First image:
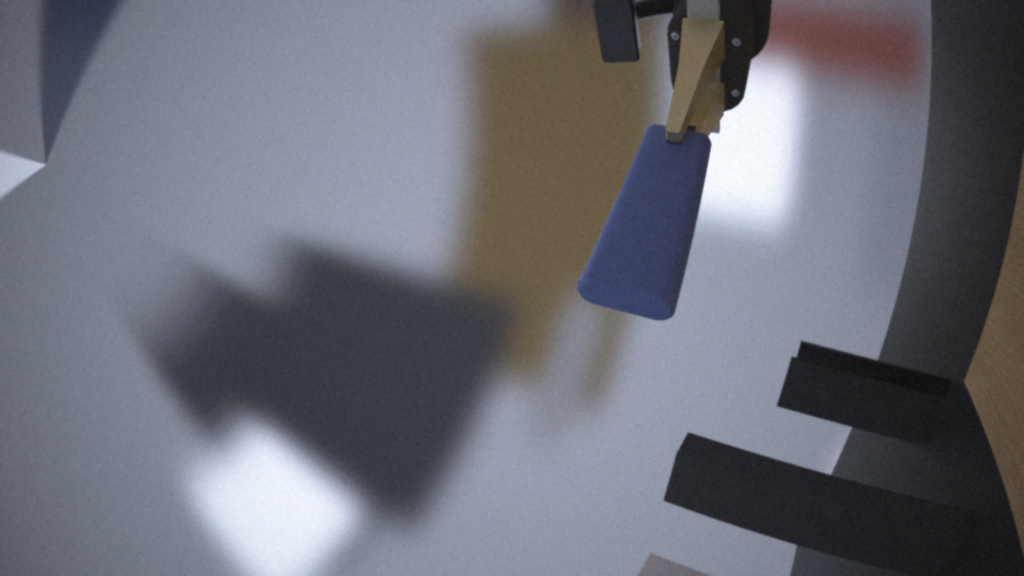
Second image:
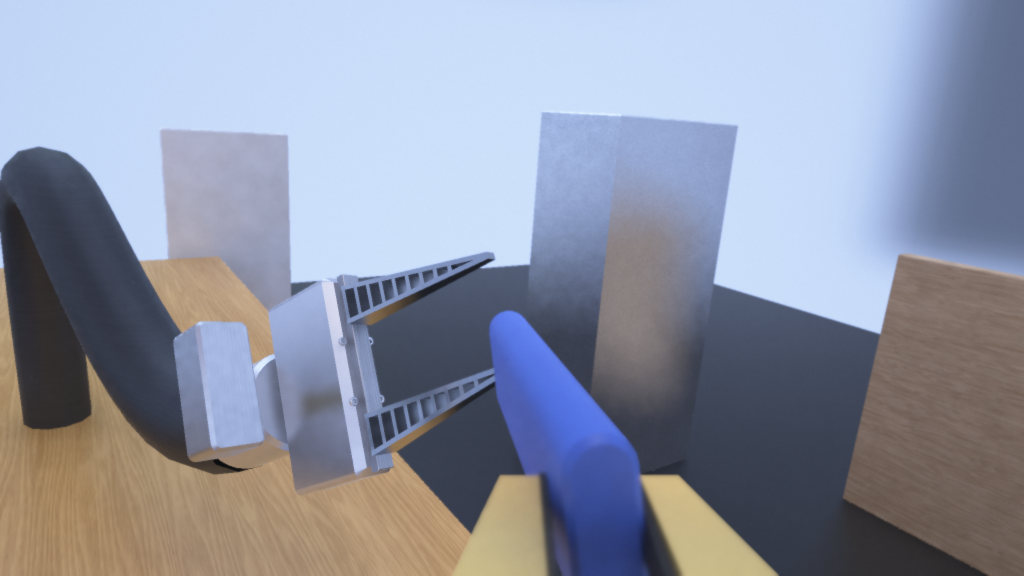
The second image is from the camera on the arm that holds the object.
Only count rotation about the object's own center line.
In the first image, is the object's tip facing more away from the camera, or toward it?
Toward

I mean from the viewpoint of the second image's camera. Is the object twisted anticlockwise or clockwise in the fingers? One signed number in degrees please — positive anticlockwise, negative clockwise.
6
